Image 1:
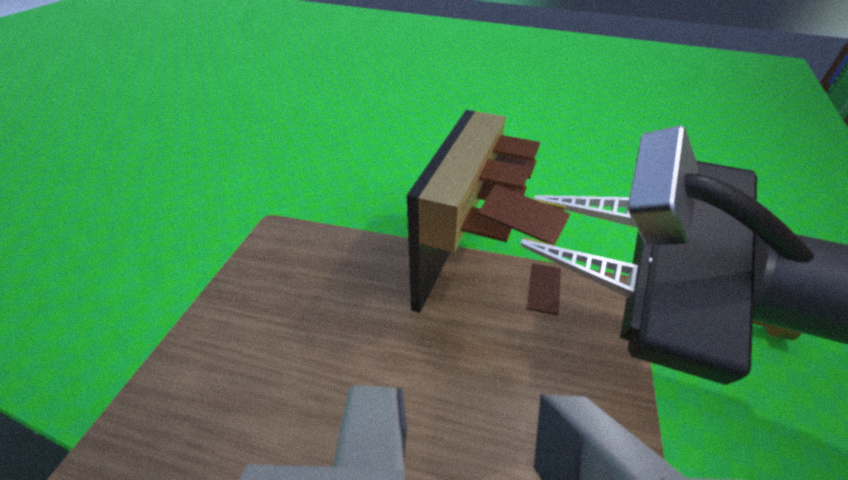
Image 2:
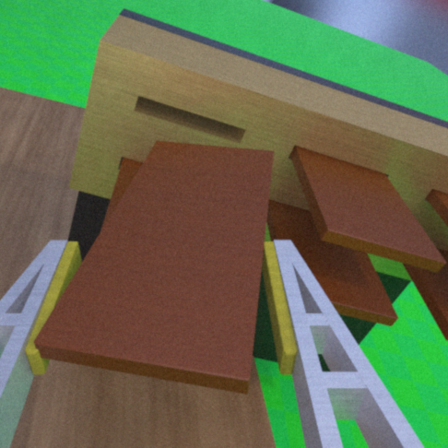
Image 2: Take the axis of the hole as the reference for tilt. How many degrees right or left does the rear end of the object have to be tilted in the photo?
11° right.

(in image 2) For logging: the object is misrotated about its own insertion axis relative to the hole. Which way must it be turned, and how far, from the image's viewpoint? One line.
clockwise 19 degrees

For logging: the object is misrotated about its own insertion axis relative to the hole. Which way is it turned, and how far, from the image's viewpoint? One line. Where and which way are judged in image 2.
counterclockwise 19 degrees

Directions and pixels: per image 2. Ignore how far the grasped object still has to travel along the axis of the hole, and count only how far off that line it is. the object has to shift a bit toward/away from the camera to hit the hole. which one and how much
toward, 3 mm

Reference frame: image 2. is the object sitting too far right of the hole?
yes

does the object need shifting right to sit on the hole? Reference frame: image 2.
no

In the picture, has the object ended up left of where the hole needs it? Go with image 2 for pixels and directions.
No
